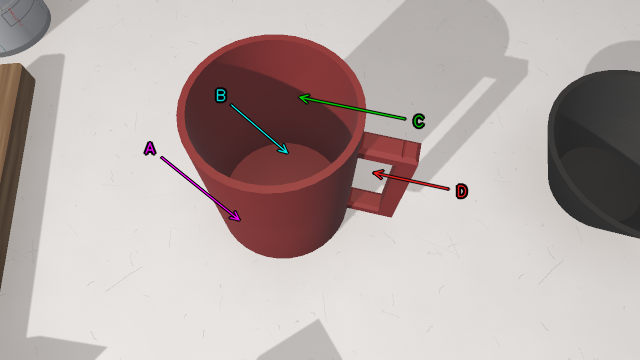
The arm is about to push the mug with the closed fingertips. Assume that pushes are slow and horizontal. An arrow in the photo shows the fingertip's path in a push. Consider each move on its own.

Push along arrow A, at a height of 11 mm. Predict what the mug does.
It slides, and turns counterclockwise by about 20° (seen from above).

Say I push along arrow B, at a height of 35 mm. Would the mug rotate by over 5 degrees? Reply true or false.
true

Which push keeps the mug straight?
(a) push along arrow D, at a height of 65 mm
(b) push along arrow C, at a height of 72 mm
(a)
